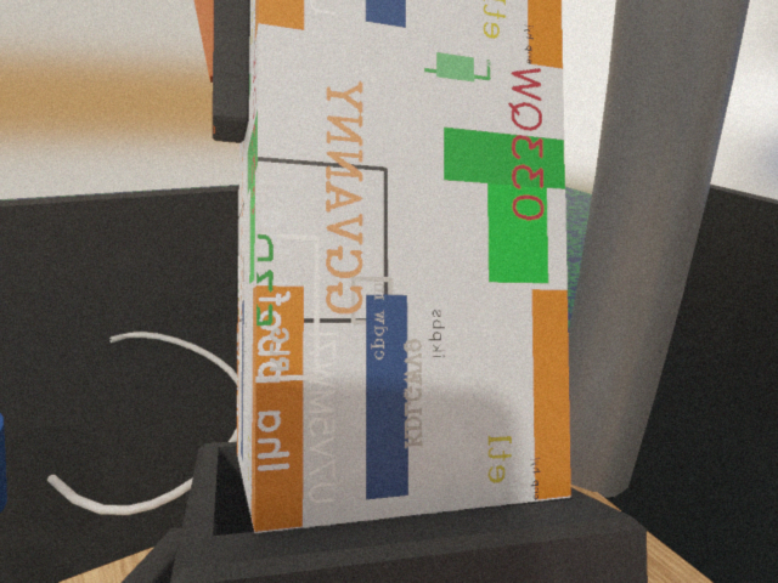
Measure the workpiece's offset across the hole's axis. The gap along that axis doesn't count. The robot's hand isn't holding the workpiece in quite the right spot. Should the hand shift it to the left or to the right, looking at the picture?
It should shift it to the left.
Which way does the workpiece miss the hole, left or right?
right
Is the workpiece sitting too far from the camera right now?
No
